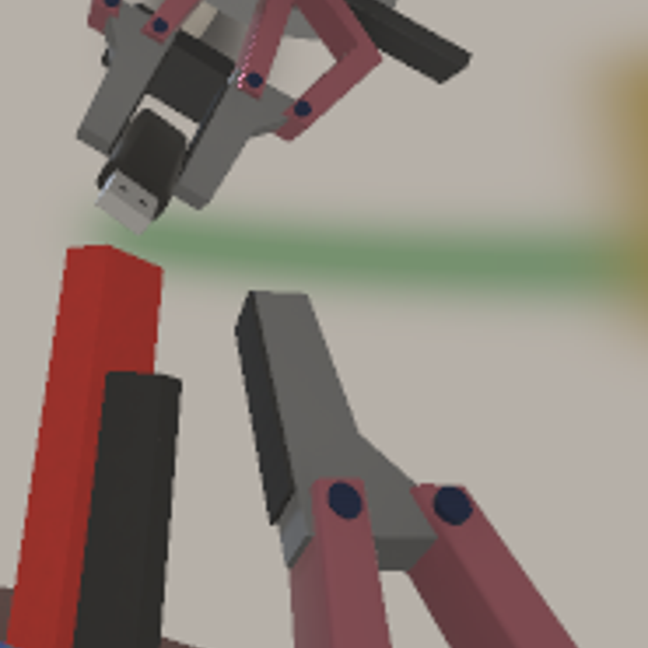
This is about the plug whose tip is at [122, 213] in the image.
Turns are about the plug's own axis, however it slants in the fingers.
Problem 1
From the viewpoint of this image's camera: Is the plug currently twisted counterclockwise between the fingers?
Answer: No
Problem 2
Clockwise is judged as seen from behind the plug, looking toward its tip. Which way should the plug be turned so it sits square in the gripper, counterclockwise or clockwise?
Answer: Clockwise
